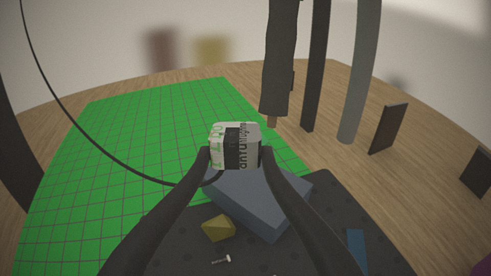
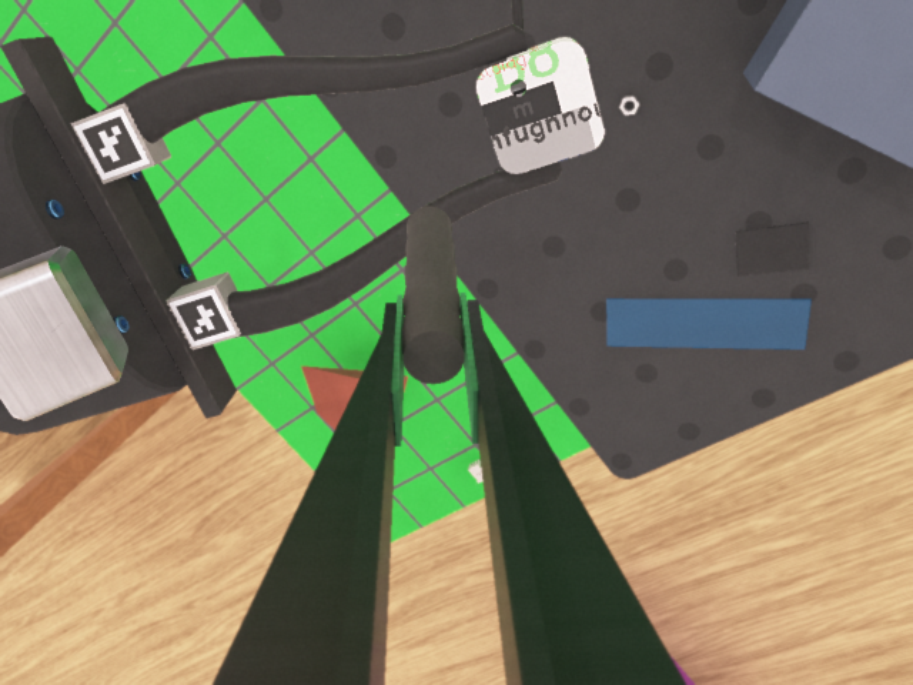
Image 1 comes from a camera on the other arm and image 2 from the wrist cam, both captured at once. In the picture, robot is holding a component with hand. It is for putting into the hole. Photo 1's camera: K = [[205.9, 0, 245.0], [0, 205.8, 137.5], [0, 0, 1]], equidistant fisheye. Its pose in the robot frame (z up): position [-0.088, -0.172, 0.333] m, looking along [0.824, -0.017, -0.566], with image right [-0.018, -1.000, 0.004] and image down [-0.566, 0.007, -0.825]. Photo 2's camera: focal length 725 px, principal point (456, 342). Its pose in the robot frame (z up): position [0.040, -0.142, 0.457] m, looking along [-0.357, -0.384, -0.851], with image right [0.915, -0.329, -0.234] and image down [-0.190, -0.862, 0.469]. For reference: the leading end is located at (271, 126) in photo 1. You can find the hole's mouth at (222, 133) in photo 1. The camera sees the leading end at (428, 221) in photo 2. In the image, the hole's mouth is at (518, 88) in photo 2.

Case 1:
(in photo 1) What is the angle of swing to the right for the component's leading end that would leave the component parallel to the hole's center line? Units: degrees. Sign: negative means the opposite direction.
5
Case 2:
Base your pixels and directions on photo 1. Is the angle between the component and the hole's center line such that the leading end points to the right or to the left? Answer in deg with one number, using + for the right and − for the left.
-5
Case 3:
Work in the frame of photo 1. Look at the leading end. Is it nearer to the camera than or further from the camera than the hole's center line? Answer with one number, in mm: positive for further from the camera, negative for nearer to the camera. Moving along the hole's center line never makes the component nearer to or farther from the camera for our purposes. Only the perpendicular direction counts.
-28.8
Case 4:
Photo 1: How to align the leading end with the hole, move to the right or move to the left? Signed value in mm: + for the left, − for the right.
20.9
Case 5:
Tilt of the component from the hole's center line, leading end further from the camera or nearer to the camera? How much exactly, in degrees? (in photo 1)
nearer, 7°
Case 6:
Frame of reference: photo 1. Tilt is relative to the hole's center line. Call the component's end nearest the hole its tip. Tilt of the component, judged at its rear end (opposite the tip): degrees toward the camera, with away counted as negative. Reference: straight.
-7°
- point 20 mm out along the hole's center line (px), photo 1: (220, 96)
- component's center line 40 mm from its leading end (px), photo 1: (283, 17)
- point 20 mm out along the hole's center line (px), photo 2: (516, 99)
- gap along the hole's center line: 15.8 mm
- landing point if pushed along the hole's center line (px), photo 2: (436, 204)
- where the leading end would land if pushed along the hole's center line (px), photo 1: (268, 163)
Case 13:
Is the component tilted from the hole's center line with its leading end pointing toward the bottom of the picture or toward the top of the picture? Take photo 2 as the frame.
up
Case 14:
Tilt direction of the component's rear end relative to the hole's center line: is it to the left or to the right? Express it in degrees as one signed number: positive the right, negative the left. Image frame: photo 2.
8
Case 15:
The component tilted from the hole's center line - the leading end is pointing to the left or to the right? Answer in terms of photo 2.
left
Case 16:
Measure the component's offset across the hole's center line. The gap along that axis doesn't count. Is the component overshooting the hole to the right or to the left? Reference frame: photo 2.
left
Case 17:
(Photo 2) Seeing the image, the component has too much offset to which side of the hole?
The left
